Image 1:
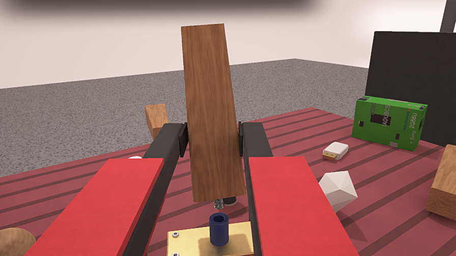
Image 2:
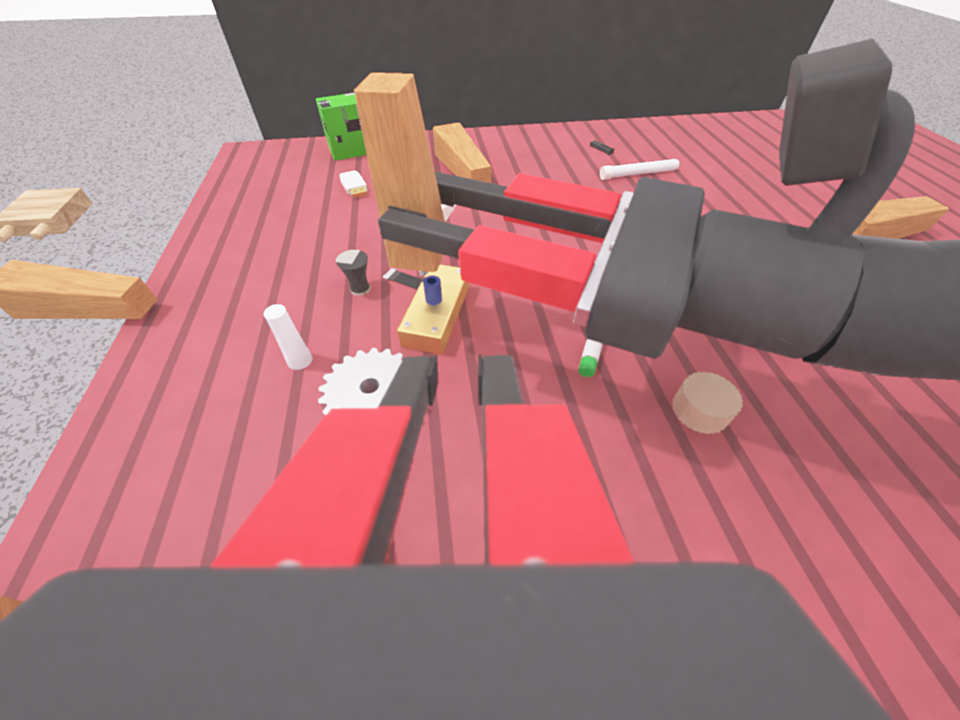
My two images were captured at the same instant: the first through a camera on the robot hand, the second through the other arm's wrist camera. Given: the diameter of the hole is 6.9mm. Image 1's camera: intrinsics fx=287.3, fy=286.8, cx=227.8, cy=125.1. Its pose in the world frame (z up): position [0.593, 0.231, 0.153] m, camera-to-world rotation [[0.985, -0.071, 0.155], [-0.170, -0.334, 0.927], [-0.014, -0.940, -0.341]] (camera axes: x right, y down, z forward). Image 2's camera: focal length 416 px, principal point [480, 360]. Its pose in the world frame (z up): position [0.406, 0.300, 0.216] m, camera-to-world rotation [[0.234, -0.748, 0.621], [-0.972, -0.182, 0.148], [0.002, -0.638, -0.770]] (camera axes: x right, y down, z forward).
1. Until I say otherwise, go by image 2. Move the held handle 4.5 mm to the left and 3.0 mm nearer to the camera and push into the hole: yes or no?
No. That move goes the wrong way. Tilt the held handle's top 4° to the right, pivoting on its tip. Shift the held handle 4.5 mm to the right and 3.0 mm nearer to the camera. Then push it straight in.
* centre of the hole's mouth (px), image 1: [218, 218]
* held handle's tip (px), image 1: [219, 207]
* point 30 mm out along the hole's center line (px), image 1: [217, 176]
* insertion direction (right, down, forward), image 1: [0.01, 0.94, 0.34]
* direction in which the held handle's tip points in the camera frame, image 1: [0.07, 0.95, 0.31]
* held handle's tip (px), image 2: [424, 272]
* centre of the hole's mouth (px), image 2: [431, 280]
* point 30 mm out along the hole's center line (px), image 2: [427, 242]
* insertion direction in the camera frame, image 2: [0.00, 0.64, 0.77]
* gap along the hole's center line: 4.5 mm
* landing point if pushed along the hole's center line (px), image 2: [424, 278]
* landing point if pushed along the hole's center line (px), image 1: [219, 212]
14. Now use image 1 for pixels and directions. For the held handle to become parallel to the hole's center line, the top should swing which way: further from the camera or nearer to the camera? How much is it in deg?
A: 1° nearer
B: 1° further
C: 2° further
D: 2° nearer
D
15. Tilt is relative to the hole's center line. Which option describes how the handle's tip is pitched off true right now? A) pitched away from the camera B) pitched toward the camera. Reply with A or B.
B
